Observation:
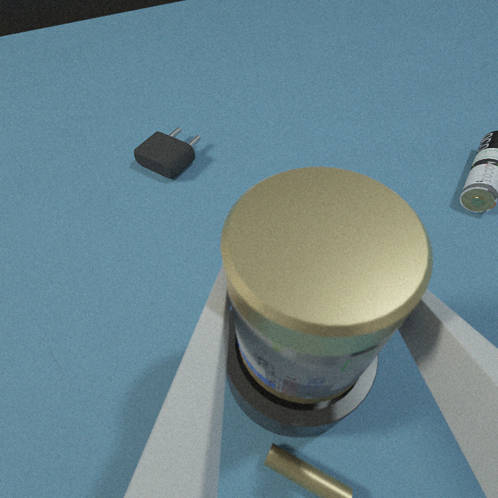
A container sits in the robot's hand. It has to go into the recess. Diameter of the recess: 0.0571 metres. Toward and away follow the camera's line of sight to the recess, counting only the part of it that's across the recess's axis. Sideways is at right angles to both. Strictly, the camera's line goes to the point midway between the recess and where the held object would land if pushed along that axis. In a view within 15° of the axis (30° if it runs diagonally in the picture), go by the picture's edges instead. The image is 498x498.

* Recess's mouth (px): (299, 340)
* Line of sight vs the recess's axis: 22 degrees
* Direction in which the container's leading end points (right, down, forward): [0.04, 0.57, 0.82]

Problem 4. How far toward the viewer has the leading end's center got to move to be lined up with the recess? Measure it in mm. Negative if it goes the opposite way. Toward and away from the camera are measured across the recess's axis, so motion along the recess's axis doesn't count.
-1

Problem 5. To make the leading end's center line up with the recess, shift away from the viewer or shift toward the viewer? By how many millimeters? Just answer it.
Away, 1 mm
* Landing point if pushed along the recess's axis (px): (300, 342)
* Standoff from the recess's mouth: 7 mm
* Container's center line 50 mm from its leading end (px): (315, 276)
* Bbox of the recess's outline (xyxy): [235, 284, 364, 410]
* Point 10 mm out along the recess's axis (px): (302, 332)
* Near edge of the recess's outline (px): (278, 404)

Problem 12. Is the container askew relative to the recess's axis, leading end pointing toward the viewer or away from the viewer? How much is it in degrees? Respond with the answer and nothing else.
Away, 1 degree
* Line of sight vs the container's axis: 22 degrees
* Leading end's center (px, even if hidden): (302, 336)
